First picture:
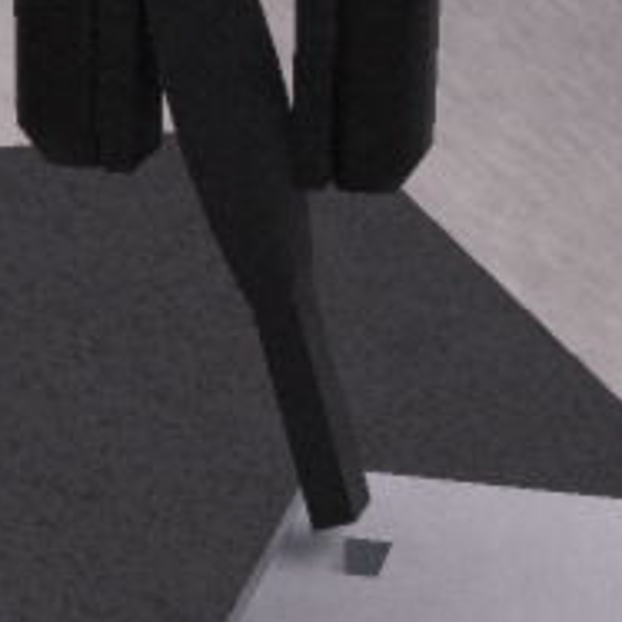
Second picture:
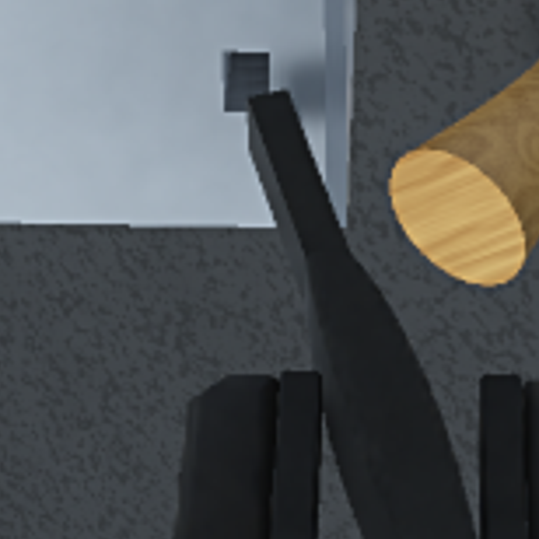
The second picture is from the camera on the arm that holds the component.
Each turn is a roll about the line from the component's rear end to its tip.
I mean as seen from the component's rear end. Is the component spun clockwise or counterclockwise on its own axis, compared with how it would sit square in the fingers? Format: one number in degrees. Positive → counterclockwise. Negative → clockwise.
-1
